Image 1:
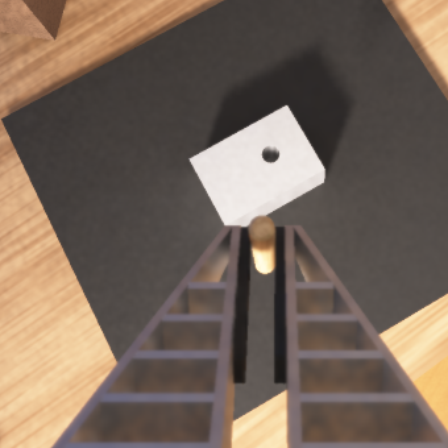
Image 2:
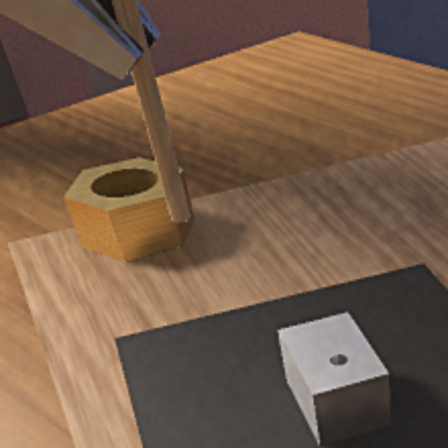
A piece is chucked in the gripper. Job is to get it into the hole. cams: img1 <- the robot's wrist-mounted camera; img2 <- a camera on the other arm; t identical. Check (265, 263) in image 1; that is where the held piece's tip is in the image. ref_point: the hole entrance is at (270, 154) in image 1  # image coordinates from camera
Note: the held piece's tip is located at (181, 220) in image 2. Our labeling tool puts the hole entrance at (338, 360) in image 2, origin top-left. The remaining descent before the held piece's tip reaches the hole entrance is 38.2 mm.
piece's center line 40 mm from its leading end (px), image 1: (262, 236)
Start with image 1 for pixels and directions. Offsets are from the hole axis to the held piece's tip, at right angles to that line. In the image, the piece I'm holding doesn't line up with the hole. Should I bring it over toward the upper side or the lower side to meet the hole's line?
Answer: upper
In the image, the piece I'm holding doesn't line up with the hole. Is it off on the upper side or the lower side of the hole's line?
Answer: lower
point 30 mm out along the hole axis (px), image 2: (327, 256)
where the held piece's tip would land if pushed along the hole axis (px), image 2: (216, 355)
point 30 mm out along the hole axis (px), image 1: (264, 126)
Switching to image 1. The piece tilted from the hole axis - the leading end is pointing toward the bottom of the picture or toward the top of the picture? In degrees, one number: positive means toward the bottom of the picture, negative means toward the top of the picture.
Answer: 1
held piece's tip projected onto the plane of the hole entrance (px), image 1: (273, 278)
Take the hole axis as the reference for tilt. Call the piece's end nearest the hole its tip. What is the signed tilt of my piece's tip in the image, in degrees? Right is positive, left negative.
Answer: -2°
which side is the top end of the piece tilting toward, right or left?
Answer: right
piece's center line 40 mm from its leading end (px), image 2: (129, 20)
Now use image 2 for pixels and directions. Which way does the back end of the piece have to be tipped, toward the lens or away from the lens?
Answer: Away from the lens
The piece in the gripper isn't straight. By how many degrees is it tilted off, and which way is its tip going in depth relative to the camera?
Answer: 3°, tip away from the camera
